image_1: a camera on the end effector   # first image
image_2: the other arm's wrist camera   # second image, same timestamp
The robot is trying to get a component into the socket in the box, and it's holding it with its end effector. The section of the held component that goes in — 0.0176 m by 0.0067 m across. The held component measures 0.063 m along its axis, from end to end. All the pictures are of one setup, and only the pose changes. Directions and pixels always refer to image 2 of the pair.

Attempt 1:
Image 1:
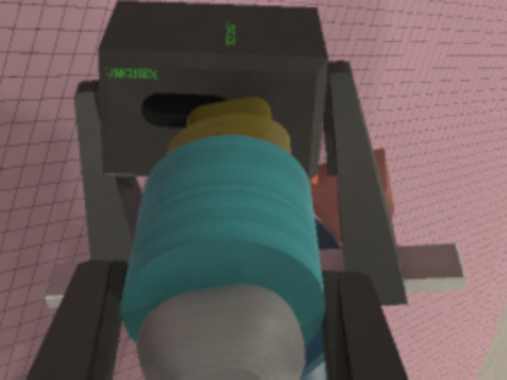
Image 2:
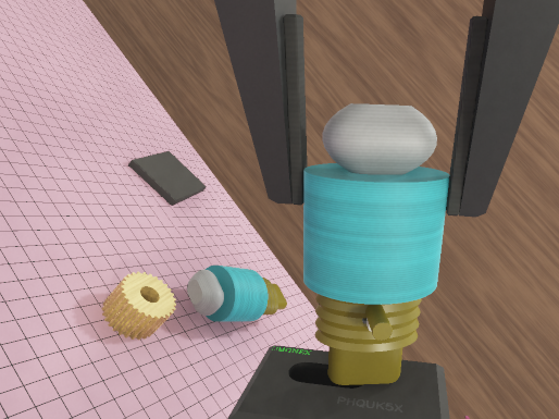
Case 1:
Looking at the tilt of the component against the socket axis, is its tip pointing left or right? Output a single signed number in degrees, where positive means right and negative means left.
0
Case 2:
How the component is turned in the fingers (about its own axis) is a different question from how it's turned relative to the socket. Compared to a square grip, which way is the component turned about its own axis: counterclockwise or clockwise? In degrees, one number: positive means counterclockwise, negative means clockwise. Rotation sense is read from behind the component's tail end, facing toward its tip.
15
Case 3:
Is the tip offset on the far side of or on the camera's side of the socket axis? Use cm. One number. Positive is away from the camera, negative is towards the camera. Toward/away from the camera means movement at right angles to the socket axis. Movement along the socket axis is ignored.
-0.09
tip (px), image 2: (364, 376)
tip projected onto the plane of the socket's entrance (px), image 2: (363, 378)

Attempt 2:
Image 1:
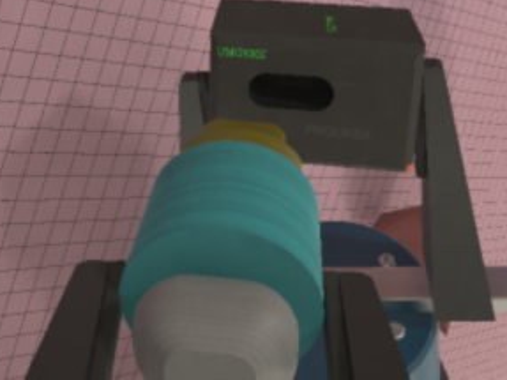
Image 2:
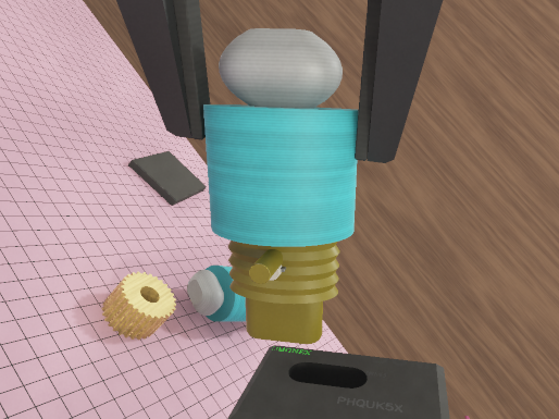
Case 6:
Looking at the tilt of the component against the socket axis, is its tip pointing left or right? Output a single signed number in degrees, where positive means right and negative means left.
0
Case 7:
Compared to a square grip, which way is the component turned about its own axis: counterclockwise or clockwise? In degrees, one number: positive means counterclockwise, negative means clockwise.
0
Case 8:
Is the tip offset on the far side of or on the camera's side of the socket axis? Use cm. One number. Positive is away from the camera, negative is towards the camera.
-0.24
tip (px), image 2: (284, 334)
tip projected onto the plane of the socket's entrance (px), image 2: (284, 381)

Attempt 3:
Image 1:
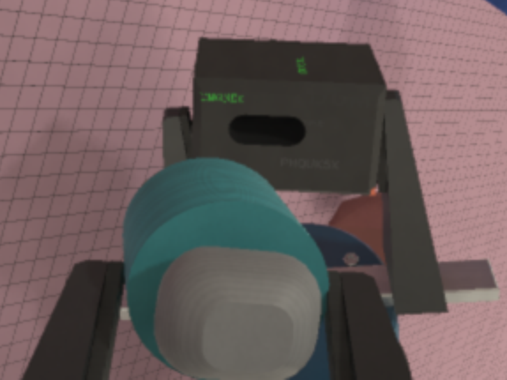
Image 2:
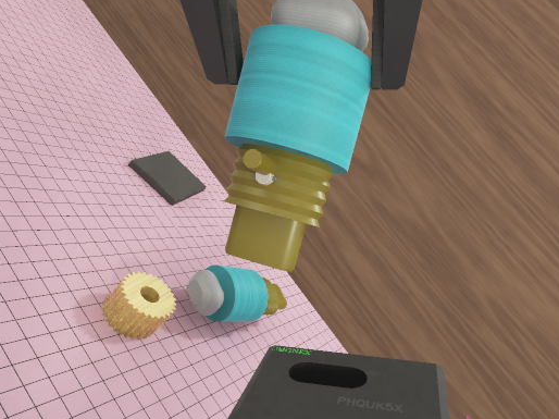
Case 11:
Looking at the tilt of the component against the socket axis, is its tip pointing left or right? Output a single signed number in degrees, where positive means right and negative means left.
-15
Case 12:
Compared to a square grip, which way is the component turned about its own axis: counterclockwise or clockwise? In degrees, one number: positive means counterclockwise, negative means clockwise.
-6
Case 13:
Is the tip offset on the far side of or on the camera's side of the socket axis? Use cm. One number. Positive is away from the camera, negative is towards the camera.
0.63
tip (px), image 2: (258, 261)
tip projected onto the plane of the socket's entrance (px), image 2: (261, 361)

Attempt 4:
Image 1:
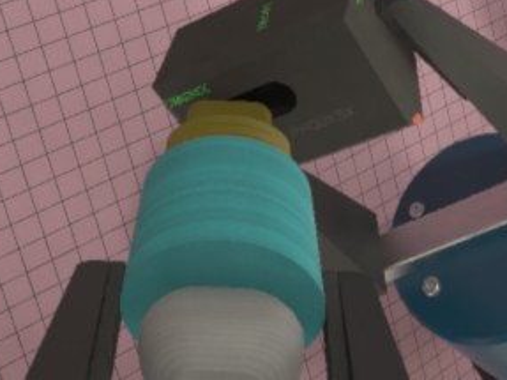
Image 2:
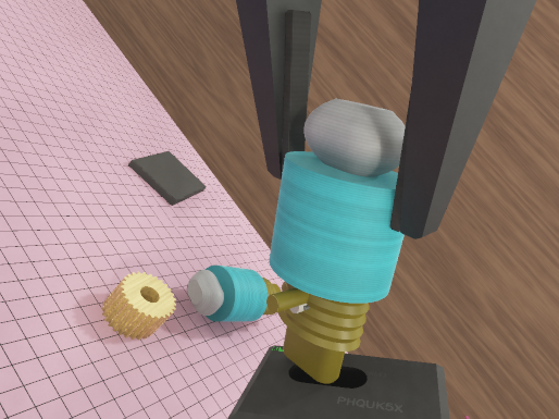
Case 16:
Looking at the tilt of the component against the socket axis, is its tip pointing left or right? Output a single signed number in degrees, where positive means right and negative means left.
-9
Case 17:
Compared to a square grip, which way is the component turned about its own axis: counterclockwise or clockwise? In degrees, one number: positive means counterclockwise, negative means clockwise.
0
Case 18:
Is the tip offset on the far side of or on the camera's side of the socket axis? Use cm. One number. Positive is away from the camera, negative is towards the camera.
0.25
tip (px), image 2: (309, 363)
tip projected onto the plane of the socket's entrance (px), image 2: (309, 368)
